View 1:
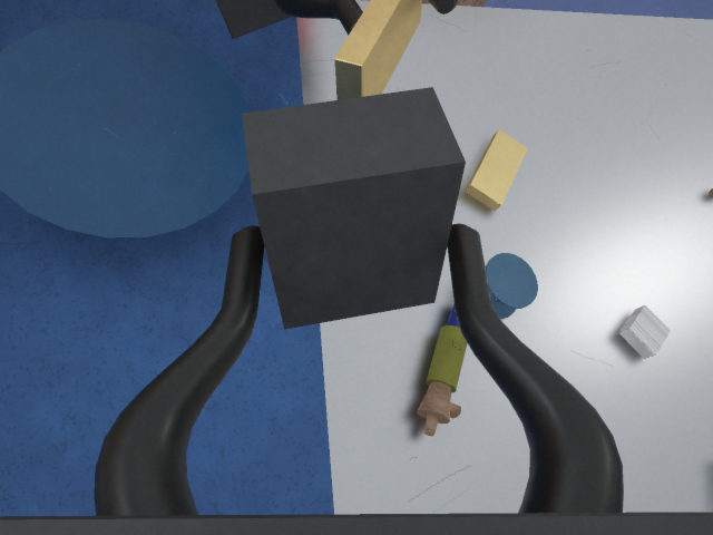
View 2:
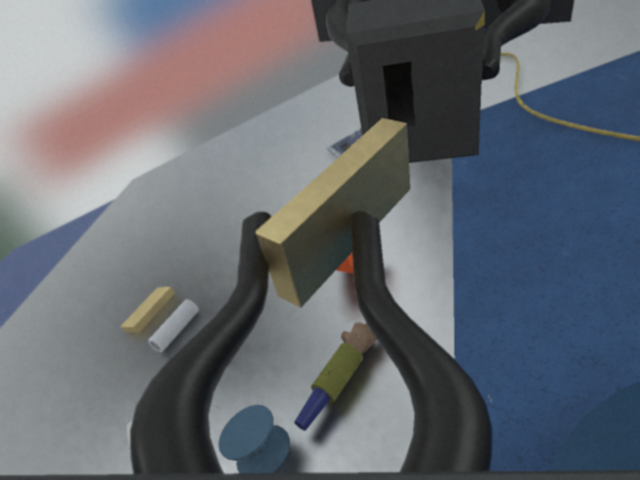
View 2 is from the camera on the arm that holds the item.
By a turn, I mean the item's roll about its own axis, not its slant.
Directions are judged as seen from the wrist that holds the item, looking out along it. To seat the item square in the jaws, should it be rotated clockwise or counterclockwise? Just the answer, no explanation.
Clockwise
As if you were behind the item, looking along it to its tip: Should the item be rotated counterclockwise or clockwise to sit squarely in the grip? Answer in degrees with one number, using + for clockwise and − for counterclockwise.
+13.0
